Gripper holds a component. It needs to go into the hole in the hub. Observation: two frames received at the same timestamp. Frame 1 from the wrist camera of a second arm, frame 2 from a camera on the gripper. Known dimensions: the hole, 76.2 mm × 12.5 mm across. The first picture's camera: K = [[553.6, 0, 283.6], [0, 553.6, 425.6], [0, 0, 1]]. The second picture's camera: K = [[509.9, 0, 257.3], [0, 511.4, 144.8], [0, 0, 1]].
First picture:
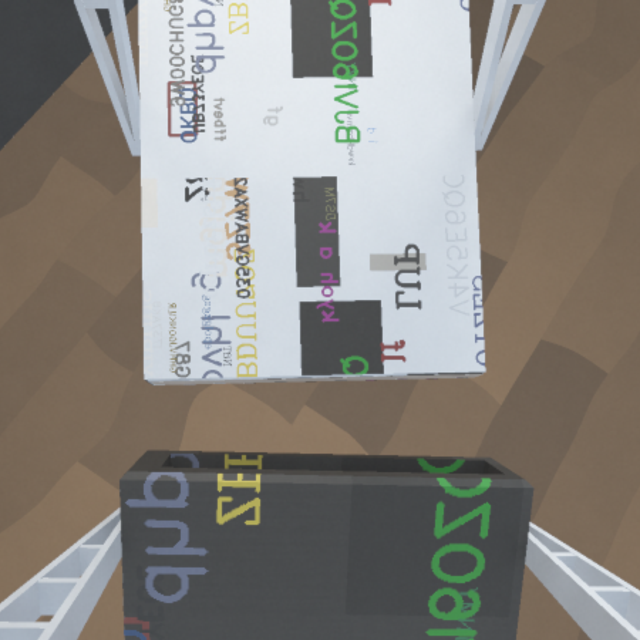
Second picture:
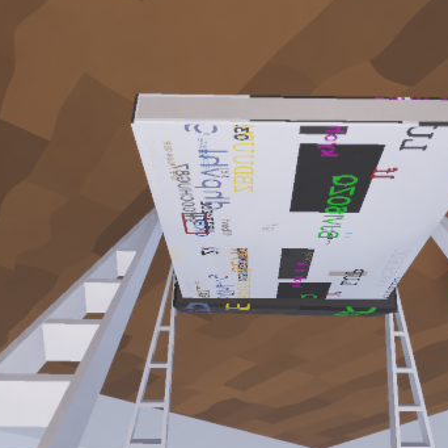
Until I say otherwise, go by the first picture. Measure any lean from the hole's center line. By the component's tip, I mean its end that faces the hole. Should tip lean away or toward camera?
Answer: away
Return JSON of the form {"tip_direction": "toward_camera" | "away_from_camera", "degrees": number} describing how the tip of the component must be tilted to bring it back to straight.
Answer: {"tip_direction": "away_from_camera", "degrees": 14}
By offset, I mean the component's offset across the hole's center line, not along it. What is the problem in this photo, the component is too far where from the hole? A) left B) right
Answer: A
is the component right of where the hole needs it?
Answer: no
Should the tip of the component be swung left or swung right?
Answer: It should be swung left.
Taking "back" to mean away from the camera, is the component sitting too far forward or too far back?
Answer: too far forward
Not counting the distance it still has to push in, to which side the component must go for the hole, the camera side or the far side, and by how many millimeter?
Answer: To the far side, 6 mm.
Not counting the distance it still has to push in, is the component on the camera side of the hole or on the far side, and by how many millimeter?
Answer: On the camera side, 6 mm.
